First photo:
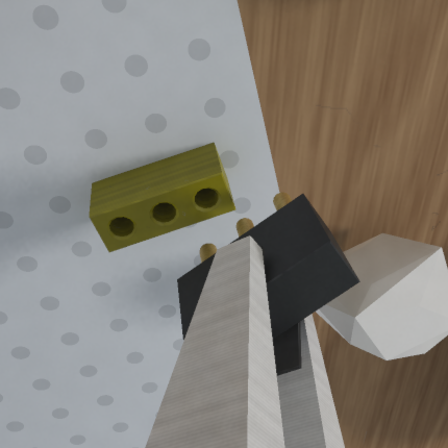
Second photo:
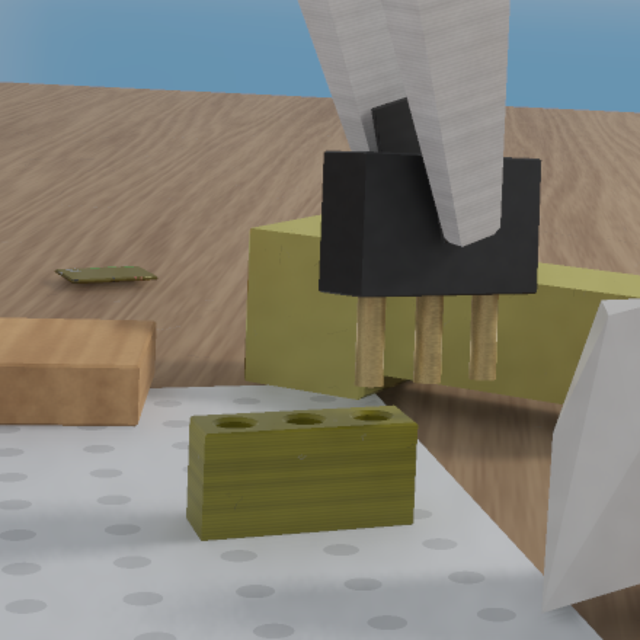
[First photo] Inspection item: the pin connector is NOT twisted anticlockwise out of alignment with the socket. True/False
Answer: False
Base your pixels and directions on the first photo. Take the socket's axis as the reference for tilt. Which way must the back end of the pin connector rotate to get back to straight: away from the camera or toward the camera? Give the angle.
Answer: Away from the camera, 7°
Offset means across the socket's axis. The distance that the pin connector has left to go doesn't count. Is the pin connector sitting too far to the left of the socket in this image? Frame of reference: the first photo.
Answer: No
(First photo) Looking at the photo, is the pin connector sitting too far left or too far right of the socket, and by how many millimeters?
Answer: Too far right, 20.4 mm
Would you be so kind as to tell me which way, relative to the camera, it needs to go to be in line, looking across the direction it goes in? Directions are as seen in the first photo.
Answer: Toward the camera
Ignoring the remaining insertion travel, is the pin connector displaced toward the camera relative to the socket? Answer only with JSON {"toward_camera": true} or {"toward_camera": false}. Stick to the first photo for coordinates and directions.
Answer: {"toward_camera": false}
